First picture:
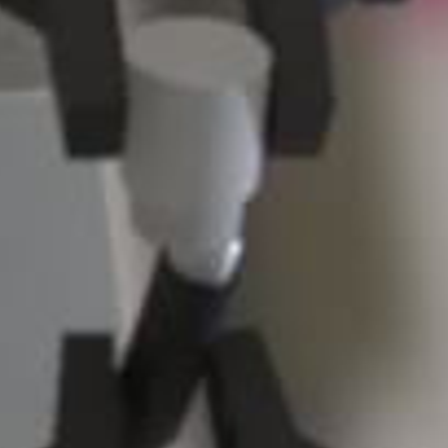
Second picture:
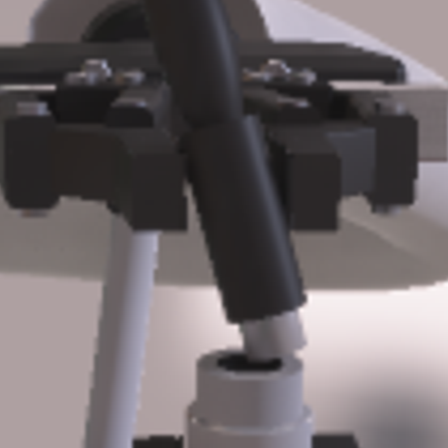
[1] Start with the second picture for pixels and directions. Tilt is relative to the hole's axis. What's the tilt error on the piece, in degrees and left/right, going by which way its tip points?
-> 15.6° right
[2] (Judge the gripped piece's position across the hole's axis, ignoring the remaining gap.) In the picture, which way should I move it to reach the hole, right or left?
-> left
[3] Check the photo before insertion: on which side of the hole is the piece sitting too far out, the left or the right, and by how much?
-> The right, 3.5 mm
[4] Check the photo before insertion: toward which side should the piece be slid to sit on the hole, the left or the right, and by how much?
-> The left, 3.5 mm
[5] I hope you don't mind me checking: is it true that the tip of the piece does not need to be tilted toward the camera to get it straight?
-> Yes
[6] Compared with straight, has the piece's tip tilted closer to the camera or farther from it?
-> Closer to the camera.
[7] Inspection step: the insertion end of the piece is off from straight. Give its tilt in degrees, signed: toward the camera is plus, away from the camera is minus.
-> 6.5°
